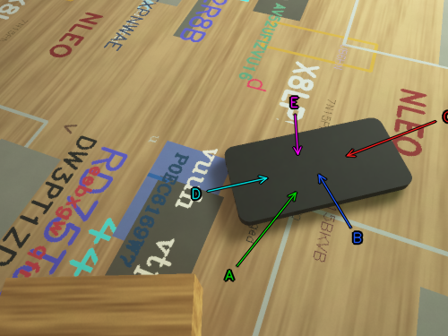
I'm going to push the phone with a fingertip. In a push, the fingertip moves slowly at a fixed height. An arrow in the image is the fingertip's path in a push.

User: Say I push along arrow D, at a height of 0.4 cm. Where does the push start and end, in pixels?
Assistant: From (207, 191) to (266, 178)

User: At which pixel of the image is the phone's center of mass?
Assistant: (315, 167)

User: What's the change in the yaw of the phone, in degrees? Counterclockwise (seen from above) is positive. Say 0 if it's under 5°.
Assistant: 0
